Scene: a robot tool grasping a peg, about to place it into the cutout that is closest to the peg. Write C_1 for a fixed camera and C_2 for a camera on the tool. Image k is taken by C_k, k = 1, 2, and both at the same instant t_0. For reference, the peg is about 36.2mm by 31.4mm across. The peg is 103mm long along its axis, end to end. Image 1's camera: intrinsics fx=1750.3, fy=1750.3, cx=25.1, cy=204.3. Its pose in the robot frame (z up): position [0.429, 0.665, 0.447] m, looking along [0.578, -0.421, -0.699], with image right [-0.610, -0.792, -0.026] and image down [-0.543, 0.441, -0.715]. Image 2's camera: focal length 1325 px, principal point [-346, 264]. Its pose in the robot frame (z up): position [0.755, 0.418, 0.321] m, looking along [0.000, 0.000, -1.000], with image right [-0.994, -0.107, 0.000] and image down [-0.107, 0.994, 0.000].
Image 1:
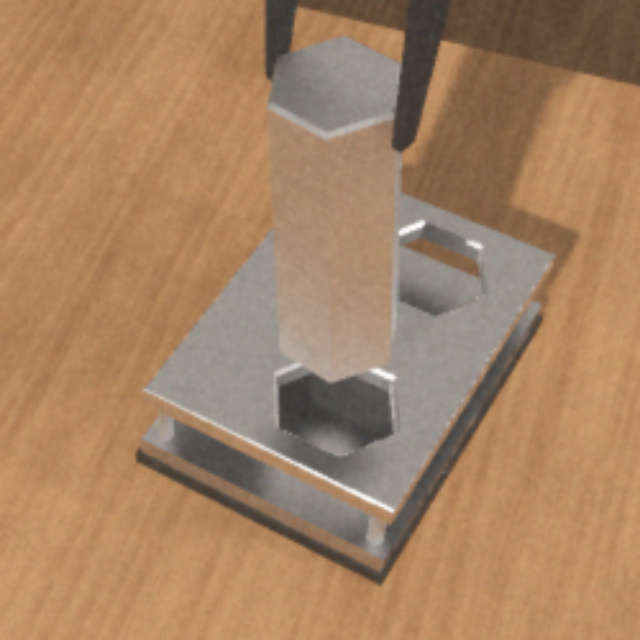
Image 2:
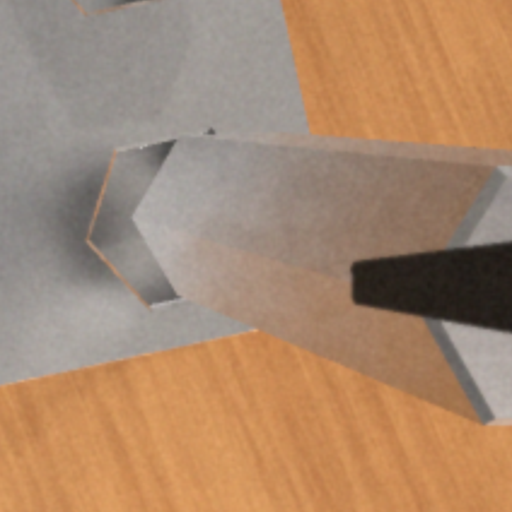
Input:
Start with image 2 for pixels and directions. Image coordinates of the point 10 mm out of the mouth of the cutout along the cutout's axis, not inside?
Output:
[200, 218]
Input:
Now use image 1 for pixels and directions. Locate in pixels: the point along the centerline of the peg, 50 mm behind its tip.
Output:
[337, 223]
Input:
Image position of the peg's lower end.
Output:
[338, 334]
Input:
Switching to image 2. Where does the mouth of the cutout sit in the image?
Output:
[181, 220]
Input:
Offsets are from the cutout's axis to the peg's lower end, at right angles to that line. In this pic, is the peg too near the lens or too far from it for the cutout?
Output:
Too near
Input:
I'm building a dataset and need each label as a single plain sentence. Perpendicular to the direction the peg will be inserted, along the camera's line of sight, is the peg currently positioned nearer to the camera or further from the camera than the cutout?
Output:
It is positioned nearer to the camera.
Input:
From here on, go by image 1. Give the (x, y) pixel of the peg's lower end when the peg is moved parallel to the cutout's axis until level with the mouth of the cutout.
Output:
[329, 396]
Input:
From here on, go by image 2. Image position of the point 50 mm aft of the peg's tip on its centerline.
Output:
[350, 243]
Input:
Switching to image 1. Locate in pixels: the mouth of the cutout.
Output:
[336, 401]
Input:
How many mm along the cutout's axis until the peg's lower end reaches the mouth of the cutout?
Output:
27.8 mm
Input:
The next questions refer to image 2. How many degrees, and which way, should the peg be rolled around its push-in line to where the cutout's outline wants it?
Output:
10° counterclockwise.
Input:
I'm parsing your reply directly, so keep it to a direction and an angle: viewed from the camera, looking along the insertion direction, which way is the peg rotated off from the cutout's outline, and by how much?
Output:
clockwise 10°
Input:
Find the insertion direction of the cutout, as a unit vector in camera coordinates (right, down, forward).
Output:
[0.00, 0.00, 1.00]
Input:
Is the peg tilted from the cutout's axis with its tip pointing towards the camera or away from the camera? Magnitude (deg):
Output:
Away, 2°
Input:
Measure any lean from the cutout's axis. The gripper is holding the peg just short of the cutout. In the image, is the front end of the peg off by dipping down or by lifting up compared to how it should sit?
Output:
up
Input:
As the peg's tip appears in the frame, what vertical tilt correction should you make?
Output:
Tip tilted down
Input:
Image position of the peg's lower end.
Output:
[223, 213]
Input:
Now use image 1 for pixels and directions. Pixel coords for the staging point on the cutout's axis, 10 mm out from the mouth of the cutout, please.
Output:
[339, 380]
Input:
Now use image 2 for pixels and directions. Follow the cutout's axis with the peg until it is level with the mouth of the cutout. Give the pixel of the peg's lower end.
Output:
[168, 218]
